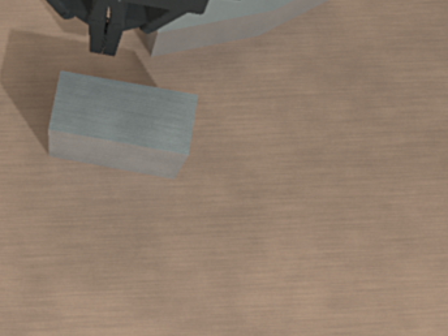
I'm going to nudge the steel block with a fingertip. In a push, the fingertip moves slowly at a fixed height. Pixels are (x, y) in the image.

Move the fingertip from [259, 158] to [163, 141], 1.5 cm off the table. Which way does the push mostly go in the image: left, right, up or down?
left

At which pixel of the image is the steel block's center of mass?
[119, 127]

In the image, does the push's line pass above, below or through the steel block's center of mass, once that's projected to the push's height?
Through it

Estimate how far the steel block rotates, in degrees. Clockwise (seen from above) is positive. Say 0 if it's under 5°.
0
